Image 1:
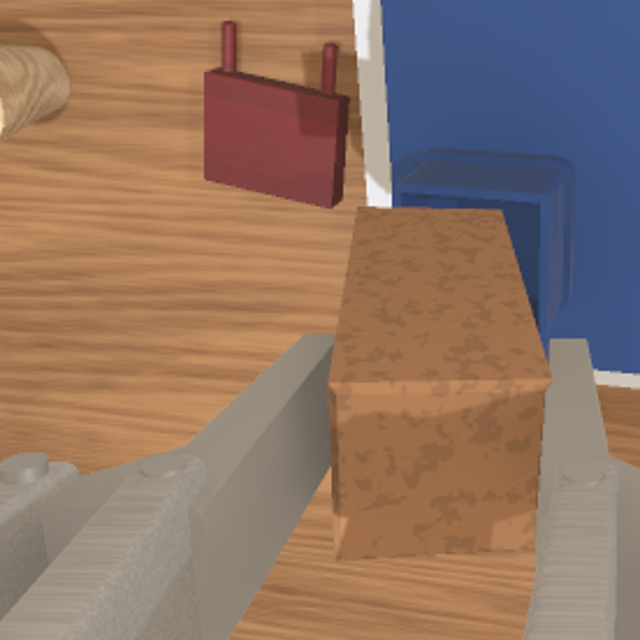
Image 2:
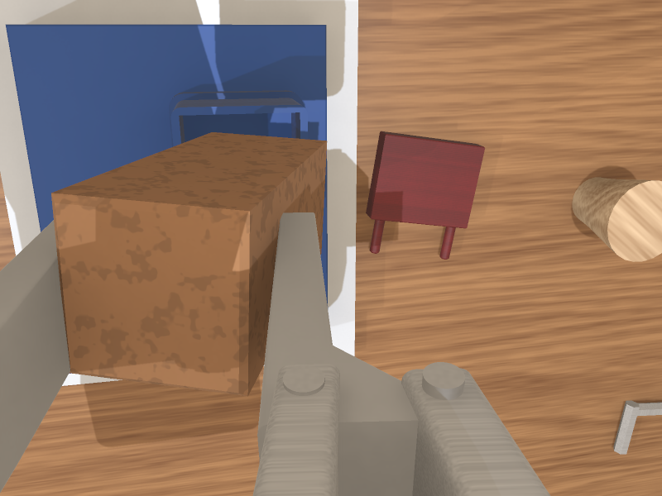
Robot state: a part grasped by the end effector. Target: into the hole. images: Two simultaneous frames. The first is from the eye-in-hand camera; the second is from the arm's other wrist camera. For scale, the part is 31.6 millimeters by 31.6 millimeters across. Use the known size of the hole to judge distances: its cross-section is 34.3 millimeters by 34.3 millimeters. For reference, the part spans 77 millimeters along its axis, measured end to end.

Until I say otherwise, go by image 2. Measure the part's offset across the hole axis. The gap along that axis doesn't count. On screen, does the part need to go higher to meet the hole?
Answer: Yes

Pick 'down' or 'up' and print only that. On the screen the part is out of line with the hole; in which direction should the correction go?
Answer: up

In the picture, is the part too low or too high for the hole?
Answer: It's too low in the picture.

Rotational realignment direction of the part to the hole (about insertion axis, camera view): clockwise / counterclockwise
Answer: counterclockwise

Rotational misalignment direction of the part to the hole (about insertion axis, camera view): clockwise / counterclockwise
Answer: clockwise

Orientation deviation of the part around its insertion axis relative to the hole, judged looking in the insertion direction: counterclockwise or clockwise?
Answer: clockwise

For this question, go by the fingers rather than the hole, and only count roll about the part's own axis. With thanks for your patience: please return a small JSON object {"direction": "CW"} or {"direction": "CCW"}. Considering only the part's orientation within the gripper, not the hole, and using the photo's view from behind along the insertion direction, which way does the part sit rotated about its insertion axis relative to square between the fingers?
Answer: {"direction": "CW"}

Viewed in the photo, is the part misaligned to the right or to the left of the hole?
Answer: Right

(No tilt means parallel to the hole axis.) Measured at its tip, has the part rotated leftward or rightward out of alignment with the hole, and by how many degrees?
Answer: Rightward, 19°
